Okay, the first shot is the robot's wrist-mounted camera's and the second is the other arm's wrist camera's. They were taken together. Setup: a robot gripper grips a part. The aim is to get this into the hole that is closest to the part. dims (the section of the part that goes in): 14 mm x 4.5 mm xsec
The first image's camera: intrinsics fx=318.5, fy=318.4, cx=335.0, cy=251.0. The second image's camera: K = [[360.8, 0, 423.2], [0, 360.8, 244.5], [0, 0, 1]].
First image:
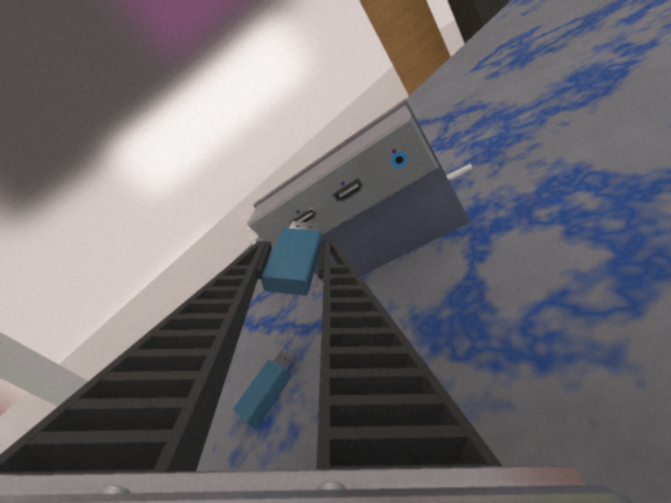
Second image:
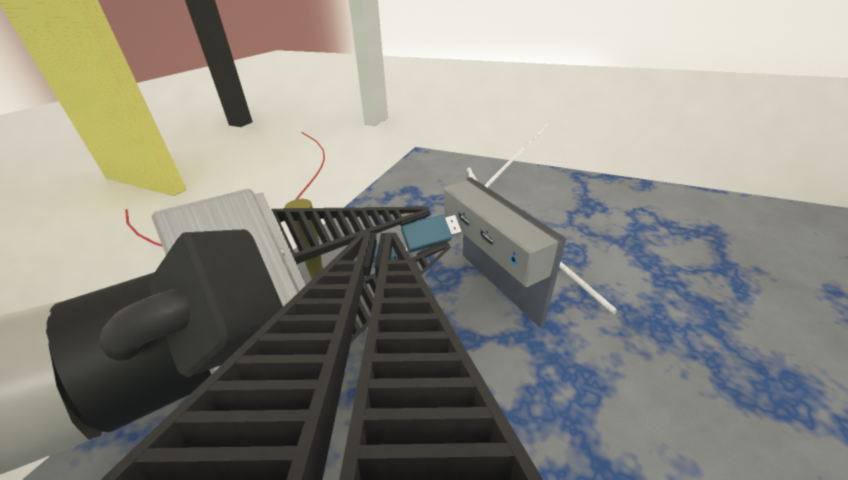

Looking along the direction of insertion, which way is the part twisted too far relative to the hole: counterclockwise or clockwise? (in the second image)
clockwise
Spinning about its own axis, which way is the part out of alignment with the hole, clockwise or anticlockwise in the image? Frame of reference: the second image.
It's out clockwise.
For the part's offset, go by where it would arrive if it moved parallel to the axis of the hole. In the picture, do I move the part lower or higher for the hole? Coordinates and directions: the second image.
Move it higher in the picture.
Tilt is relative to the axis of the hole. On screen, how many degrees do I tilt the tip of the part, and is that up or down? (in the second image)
3°, up
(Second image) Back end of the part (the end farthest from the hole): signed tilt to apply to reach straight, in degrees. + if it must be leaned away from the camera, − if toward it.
-9°
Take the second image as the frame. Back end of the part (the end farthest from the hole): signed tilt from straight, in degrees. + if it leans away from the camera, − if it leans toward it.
9°
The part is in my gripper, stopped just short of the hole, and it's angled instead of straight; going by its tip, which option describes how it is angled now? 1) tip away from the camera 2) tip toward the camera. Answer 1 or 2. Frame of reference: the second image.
2
